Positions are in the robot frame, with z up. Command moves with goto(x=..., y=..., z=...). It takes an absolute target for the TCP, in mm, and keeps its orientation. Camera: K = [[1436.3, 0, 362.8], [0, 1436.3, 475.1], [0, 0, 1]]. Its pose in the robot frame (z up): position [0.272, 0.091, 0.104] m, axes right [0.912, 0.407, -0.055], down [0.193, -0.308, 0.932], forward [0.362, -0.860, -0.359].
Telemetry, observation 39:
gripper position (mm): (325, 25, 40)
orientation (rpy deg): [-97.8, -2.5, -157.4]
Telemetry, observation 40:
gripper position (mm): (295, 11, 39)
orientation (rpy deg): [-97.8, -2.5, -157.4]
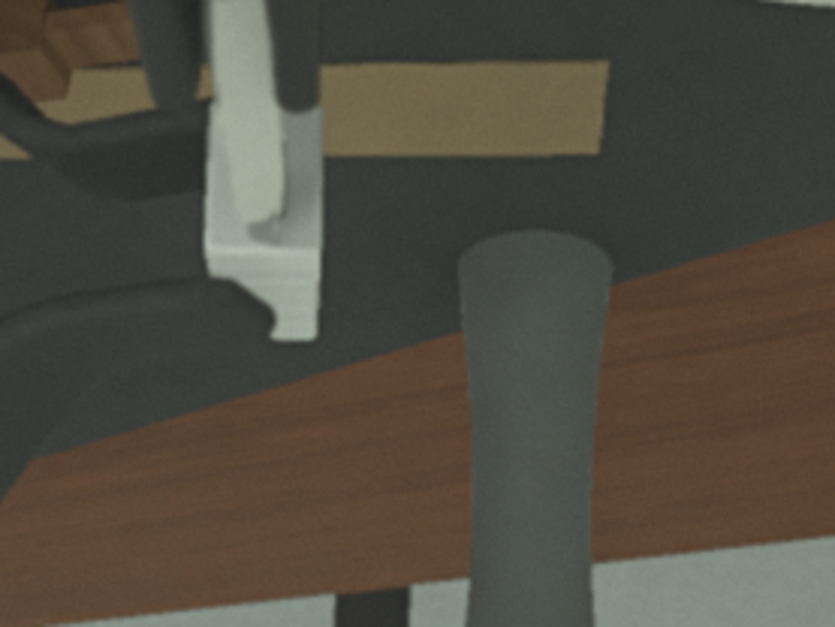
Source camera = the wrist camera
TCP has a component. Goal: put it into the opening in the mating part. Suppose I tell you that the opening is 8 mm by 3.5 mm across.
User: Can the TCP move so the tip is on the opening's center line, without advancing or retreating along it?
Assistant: goto(x=295, y=12, z=35)

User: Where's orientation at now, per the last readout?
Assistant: [-97.8, -2.5, -157.4]
